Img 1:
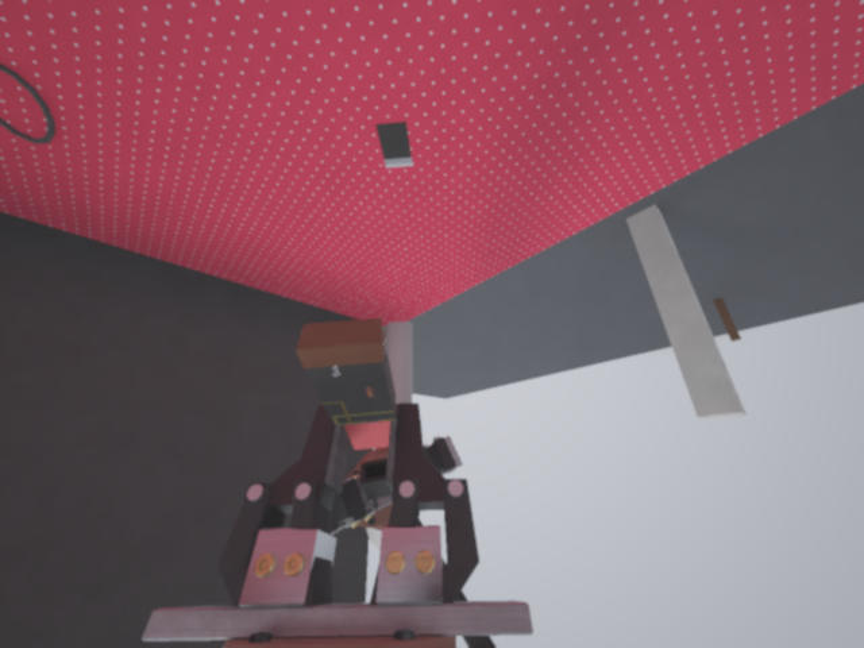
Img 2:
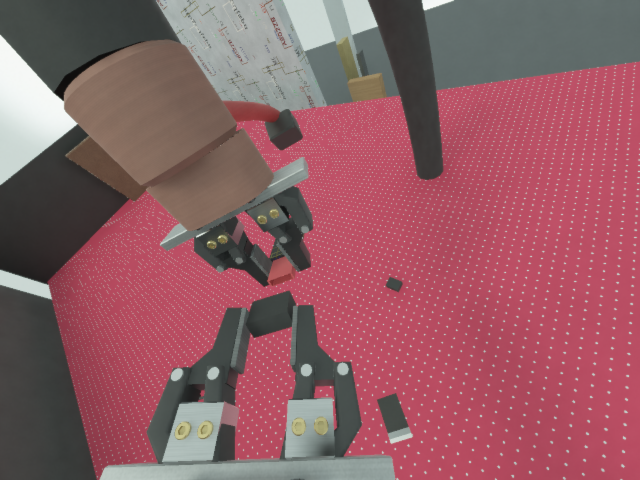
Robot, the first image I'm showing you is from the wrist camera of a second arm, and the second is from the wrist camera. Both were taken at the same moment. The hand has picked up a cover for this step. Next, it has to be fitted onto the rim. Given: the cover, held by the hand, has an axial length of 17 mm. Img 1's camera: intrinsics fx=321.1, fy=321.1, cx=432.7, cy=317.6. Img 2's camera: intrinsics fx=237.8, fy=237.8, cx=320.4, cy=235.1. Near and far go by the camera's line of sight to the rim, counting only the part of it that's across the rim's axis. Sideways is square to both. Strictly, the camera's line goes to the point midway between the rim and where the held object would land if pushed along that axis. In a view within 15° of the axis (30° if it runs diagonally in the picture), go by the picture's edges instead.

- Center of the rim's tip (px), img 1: (376, 441)
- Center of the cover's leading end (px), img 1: (383, 468)
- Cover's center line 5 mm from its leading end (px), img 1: (386, 473)
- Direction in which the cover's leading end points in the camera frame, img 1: [-0.11, -0.76, -0.64]
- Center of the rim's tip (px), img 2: (281, 279)
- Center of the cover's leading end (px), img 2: (274, 302)
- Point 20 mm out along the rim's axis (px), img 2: (276, 301)
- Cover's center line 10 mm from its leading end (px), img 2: (272, 314)
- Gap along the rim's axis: 22.2 mm
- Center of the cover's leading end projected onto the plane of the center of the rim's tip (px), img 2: (279, 277)
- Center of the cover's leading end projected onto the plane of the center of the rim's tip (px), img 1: (376, 446)
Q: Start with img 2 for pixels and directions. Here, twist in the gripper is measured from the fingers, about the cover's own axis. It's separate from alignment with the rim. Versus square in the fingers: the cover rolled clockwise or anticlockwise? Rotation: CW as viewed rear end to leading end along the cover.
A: Anticlockwise
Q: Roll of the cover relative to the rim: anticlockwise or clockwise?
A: Clockwise
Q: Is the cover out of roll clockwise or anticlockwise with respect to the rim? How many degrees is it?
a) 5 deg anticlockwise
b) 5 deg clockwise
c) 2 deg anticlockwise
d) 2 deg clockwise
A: b
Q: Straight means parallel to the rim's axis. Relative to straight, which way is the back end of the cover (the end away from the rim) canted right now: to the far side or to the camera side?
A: Camera side
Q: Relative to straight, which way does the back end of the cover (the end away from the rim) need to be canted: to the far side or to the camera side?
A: Far side
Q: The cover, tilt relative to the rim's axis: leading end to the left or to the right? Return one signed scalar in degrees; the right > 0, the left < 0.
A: -1
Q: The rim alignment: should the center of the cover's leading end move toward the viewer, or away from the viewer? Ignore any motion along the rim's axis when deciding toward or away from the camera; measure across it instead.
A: Away
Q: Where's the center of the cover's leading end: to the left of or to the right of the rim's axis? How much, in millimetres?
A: 1.1 mm left
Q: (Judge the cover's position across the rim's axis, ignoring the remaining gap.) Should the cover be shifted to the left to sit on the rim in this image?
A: No
